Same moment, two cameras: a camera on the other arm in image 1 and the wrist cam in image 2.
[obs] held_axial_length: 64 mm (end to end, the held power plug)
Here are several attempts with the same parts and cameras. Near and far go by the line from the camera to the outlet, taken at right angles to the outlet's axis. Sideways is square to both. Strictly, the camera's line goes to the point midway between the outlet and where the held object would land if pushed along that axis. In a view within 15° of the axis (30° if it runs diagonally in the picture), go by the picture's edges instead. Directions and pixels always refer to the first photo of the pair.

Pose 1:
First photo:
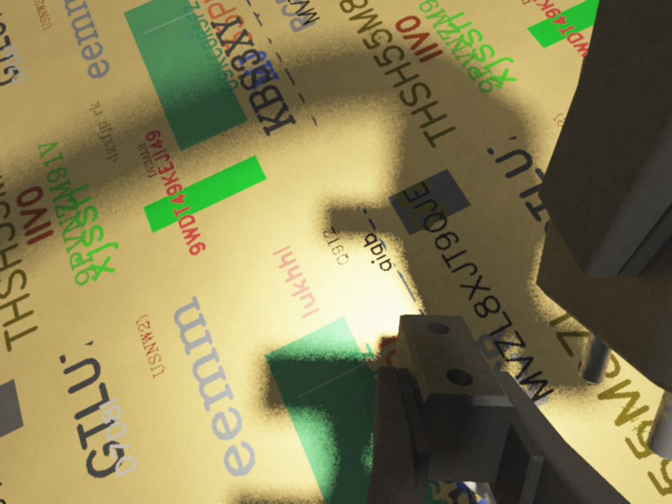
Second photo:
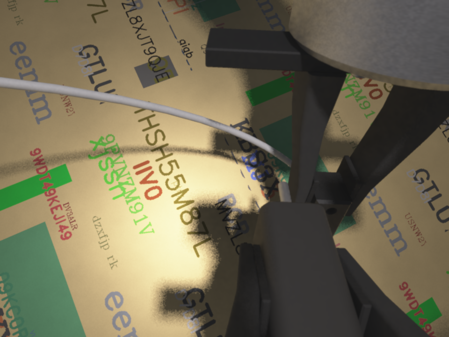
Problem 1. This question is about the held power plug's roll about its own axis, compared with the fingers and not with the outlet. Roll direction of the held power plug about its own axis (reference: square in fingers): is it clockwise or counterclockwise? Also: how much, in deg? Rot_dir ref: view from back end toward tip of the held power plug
0°
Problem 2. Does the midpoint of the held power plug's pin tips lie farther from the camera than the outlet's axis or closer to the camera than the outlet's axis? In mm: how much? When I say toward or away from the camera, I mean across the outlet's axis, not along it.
Closer, 1.2 mm
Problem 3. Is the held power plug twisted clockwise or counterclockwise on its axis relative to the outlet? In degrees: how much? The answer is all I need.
0°

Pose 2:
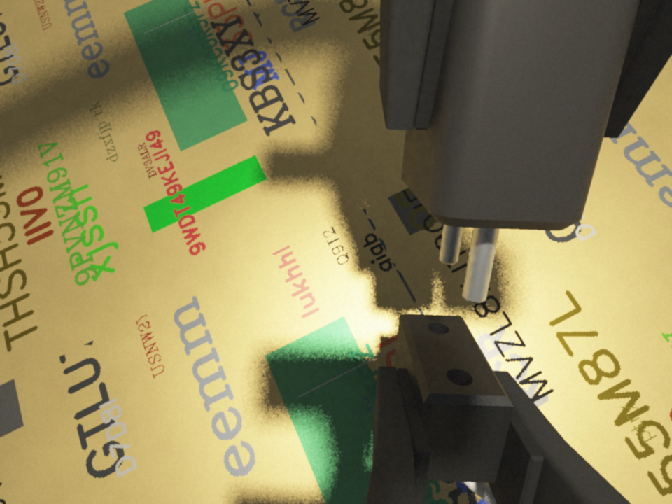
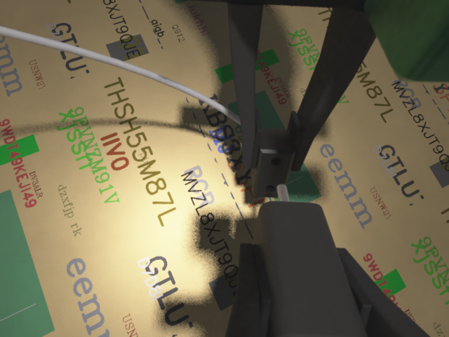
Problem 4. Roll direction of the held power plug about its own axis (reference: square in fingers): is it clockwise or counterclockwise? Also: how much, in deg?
0°
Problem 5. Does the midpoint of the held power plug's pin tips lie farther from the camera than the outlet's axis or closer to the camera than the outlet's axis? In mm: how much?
0.0 mm
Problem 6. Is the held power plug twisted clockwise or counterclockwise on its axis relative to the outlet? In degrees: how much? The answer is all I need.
0°
